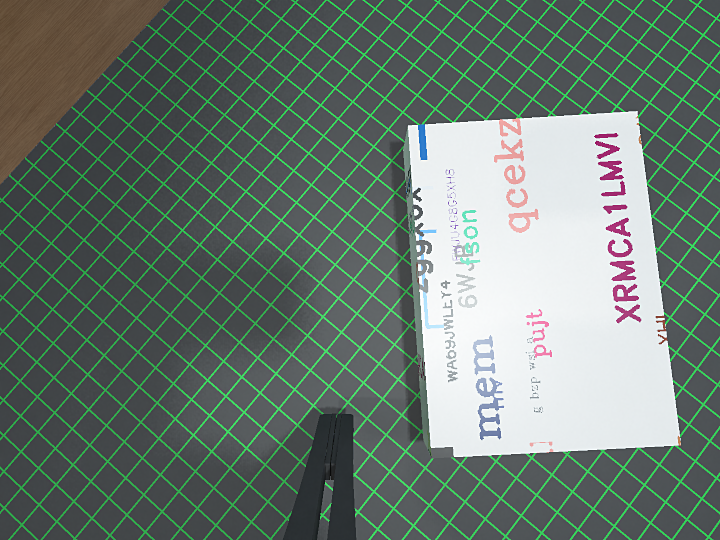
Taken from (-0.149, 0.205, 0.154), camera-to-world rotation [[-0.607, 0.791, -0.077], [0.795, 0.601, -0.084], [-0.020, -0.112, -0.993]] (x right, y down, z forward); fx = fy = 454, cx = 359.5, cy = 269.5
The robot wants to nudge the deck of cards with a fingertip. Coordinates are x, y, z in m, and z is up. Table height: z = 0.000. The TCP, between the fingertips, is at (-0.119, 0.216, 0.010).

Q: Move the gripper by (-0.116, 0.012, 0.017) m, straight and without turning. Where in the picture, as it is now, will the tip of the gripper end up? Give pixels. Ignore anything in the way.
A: (609, 131)

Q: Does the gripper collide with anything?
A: Yes.
